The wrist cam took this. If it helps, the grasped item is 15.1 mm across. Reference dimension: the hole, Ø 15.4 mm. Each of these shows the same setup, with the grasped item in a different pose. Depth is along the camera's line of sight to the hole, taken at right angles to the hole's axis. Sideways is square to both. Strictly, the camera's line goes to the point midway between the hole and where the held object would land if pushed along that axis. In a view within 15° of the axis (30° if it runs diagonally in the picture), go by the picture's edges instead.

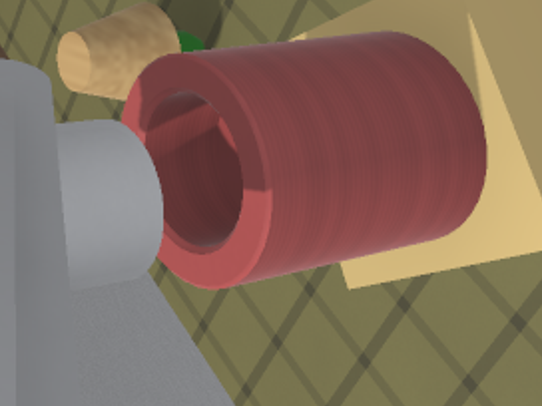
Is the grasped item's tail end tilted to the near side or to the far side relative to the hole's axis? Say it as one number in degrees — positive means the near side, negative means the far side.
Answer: +1.0
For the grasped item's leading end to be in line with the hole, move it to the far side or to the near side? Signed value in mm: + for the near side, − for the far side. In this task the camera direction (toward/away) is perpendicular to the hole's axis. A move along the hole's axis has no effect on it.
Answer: -1

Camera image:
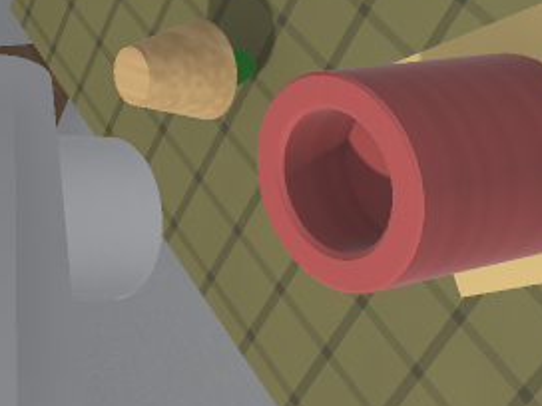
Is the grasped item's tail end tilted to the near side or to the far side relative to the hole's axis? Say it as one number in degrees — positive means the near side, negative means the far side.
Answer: +4.6
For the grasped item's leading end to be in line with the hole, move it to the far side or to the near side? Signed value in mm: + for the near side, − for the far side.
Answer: 0

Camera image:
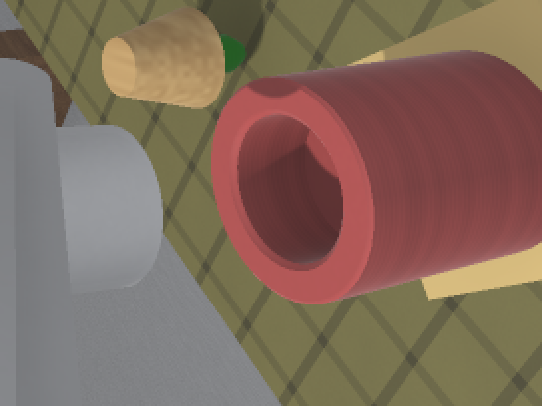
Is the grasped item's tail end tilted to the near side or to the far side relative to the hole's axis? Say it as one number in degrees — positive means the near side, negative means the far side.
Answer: +3.1
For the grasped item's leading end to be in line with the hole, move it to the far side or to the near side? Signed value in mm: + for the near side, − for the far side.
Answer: -1

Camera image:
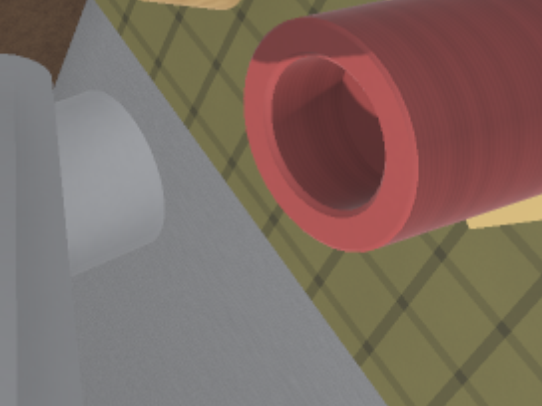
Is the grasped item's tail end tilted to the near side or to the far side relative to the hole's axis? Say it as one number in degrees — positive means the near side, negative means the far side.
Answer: -4.7
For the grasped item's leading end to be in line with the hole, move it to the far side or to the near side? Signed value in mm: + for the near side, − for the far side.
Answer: +4

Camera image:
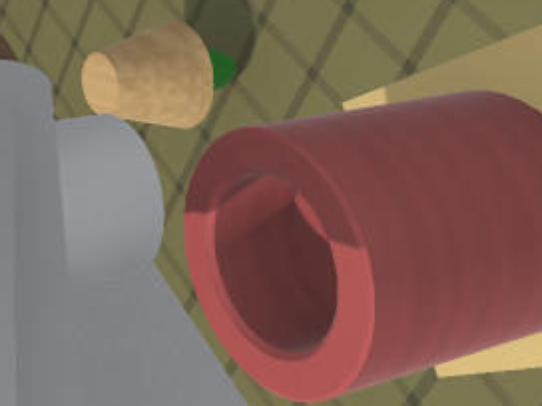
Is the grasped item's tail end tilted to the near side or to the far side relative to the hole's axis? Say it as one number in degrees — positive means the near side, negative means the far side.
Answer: 0.0
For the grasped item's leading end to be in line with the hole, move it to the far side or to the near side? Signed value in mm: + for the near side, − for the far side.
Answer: +11

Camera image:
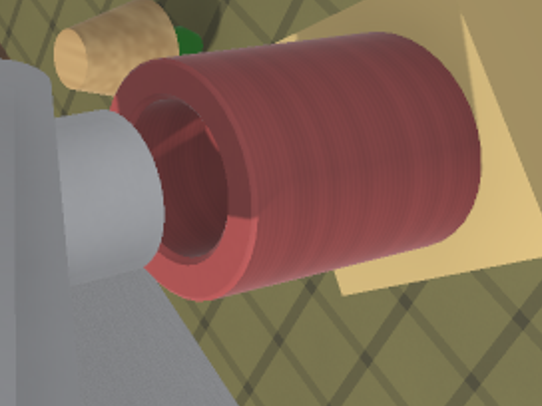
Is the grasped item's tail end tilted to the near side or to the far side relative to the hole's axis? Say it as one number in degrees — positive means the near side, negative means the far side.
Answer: -1.1
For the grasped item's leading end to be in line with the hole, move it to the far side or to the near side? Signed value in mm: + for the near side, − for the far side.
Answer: 0

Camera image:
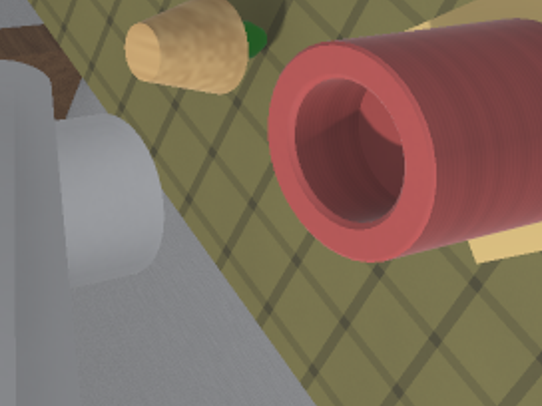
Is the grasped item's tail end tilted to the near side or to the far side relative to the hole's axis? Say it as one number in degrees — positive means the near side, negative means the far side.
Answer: 0.0
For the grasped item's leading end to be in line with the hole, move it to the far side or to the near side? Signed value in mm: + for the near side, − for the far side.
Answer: 0

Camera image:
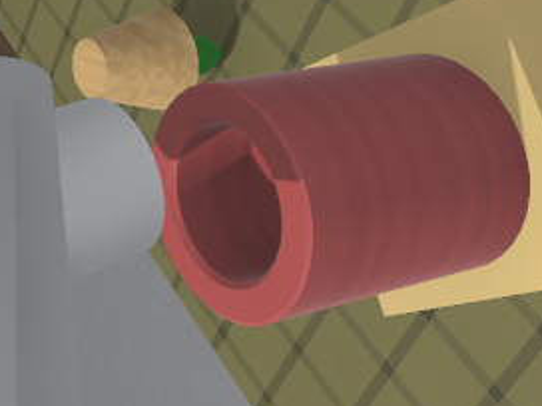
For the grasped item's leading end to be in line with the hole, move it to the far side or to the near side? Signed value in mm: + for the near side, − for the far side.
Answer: +1
